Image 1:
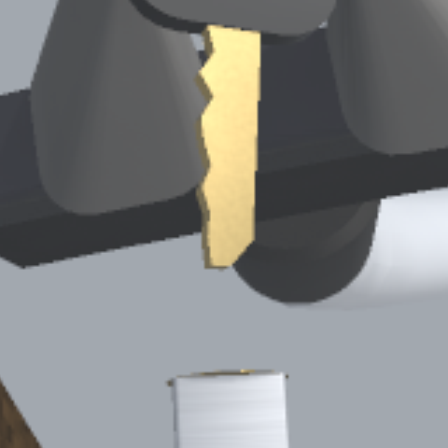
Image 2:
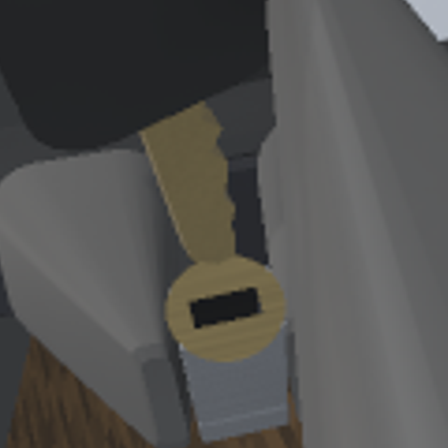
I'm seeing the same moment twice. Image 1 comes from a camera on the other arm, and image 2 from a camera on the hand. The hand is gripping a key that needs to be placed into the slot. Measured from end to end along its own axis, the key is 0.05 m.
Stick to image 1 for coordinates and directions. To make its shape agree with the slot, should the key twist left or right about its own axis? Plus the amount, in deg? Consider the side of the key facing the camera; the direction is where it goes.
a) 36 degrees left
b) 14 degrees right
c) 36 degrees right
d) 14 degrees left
d
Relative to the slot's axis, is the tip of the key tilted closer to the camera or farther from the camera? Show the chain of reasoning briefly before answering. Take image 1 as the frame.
Tip at (217, 267)
20 mm back along its center line: (225, 84)
If it were straight, that would be at (208, 92)
The difference has a component of 8.7 px closer to the camera
At about 3.86 px/mm, that's 8.7 / 3.86 = 2.3 mm
Its back end leans asin(2.3 / 20) = 7° that way, so its tip points farther from the camera
=> Farther
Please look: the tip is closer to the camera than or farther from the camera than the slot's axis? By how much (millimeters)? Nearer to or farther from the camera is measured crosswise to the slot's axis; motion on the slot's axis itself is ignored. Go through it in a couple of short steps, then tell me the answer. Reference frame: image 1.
Image 1: tip at (217, 267), slot at (227, 380)
Image 2: tip at (221, 250), slot at (225, 307)
Let g be the gap along the axis, d the offset away from image 1's camera, and s the offset to the right in image 1
s ≈ -0.4 mm
In image 1 it looks 11.8 mm out along the axis: 0.99 g - 0.15 d = 11.8
In image 2 it looks 5.9 mm out along the axis: 0.38 g - 0.92 d - 0.03 s = 5.9
Solving: g = 11.7 mm, d = -1.6 mm
=> Closer, 1.6 mm
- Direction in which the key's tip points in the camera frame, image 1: [-0.04, 0.99, -0.10]
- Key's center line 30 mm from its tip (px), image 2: (161, 70)
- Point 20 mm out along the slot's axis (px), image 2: (214, 228)
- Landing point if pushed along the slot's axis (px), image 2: (227, 294)
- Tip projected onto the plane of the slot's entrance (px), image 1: (223, 378)
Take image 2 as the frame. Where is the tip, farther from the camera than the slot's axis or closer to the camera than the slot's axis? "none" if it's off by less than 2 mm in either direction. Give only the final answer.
none
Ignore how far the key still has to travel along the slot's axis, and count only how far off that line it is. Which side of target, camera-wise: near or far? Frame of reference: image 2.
Far.
